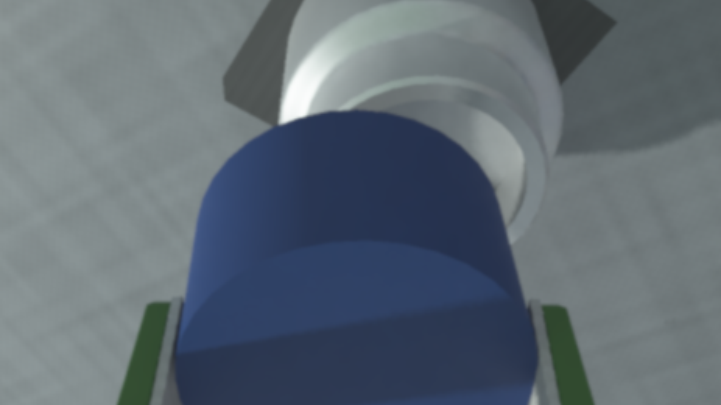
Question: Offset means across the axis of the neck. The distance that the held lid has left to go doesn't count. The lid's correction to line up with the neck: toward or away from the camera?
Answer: Away

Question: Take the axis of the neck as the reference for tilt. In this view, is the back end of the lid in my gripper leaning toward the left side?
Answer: No

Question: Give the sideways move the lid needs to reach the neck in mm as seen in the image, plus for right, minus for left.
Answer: +13.0 mm

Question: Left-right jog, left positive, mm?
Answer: -13.0 mm

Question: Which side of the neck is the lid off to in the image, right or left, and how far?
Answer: Left, 13.0 mm
